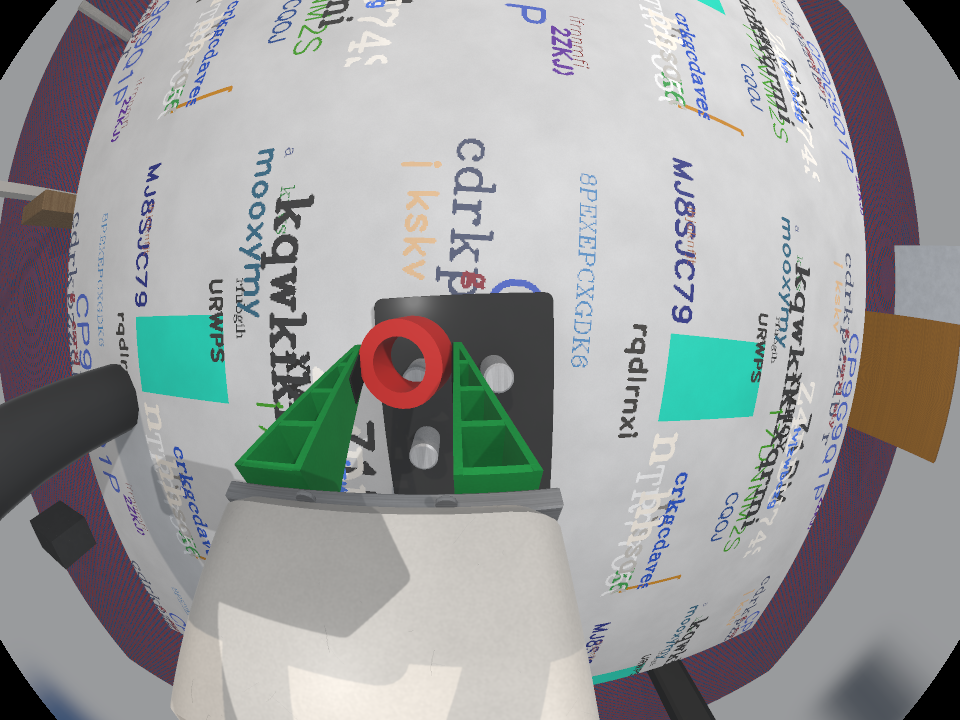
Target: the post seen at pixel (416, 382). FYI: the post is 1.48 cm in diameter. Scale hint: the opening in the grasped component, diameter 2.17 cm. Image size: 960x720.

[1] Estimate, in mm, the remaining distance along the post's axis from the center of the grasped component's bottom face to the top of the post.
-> 15.7 mm
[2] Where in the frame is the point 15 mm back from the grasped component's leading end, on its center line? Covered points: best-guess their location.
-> (400, 363)
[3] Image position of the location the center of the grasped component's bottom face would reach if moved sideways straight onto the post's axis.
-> (412, 391)
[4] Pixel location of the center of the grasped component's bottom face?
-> (414, 356)
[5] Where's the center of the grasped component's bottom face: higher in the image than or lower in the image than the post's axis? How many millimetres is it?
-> higher, 15.1 mm
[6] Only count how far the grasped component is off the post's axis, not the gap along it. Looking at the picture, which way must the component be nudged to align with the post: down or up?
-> Down
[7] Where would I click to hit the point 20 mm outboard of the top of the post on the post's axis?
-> (411, 394)
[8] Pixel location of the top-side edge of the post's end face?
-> (416, 369)
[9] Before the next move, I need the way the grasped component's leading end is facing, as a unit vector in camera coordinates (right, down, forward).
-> [0.17, -0.19, 0.97]
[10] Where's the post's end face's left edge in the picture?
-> (403, 382)
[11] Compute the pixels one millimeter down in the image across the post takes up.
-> 2.1
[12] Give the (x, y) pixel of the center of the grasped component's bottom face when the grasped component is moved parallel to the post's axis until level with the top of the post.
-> (418, 351)
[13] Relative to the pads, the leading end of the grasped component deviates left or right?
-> right
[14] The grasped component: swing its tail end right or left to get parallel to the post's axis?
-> right
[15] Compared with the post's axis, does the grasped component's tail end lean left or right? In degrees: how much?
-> left, 14°
